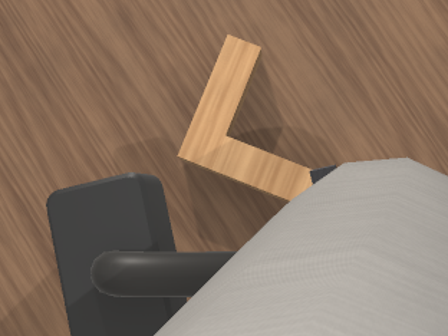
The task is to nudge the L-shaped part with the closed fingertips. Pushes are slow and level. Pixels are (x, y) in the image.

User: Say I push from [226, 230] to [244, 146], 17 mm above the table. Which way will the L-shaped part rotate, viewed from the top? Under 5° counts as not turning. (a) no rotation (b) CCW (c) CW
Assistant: a
